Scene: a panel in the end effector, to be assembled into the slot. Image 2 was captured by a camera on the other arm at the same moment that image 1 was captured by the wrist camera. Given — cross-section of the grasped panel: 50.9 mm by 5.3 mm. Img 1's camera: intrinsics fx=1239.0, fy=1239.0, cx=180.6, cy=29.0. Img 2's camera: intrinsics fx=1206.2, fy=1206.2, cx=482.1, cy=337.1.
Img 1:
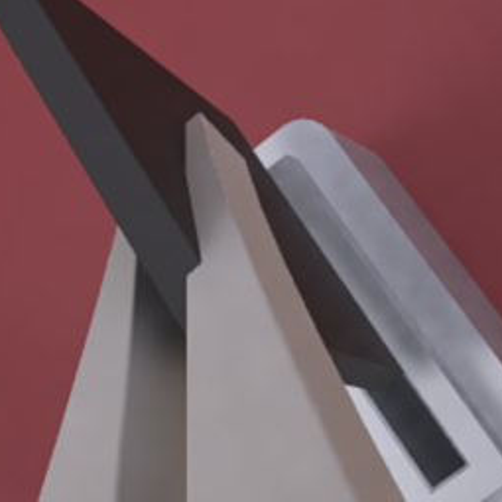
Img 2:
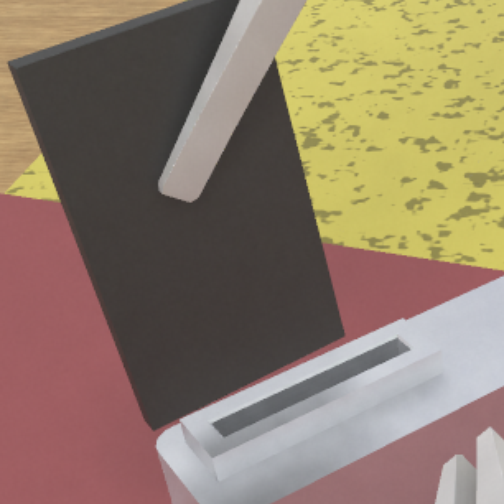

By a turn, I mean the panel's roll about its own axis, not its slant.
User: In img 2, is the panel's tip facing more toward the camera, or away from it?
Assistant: away

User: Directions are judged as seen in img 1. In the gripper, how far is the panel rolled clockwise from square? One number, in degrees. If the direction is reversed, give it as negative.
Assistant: 0
